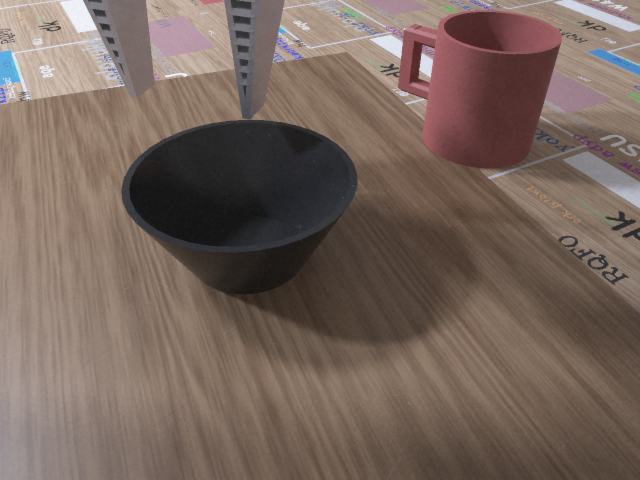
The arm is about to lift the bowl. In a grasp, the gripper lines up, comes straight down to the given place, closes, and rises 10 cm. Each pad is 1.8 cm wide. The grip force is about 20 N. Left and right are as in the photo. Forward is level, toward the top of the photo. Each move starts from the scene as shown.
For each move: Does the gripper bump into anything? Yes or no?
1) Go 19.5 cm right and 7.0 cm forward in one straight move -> Yes
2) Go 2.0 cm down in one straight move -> Yes
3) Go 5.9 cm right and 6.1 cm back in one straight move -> No
